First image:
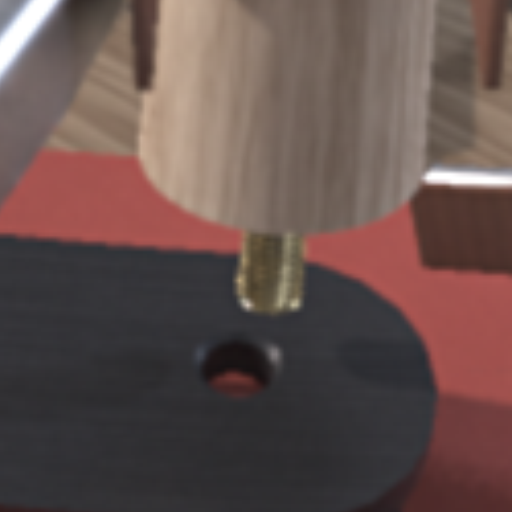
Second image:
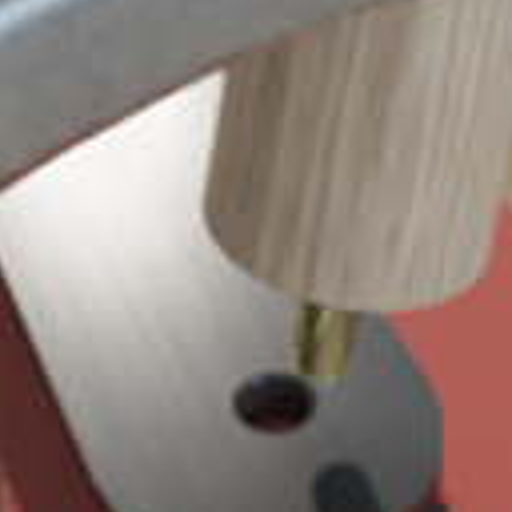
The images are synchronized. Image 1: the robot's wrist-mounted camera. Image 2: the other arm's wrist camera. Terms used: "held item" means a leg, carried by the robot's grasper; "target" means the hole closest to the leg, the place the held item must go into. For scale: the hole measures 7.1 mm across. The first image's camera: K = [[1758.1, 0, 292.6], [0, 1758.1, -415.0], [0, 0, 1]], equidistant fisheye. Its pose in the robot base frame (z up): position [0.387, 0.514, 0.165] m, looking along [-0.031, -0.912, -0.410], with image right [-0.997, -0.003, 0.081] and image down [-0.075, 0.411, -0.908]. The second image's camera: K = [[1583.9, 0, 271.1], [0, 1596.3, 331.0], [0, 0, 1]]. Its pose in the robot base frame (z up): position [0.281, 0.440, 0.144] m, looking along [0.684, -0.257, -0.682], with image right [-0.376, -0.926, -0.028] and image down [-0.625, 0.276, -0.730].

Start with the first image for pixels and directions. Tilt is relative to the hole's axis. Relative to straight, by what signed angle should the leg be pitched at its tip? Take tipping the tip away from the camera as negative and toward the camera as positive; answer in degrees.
-10°
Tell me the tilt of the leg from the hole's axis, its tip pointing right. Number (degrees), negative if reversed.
1
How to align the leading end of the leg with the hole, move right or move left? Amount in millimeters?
Left, 2.3 mm
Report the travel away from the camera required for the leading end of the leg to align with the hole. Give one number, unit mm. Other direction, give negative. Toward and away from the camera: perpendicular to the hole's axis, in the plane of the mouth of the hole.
-3.6
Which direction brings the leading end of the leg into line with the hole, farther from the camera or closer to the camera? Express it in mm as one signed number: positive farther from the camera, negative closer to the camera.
-3.6
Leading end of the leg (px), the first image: x=269, y=296
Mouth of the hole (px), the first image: x=238, y=363
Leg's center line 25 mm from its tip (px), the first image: x=288, y=73
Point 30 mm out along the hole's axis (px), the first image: x=259, y=138
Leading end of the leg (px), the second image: x=317, y=362
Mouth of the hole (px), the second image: x=274, y=402
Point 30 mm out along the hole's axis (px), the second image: x=265, y=151
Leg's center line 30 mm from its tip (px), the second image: x=373, y=83
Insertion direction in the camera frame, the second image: [0.03, 0.73, 0.68]
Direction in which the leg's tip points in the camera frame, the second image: [-0.13, 0.77, 0.62]
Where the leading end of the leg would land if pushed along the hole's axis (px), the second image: x=318, y=409
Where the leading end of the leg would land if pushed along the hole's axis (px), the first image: x=264, y=338
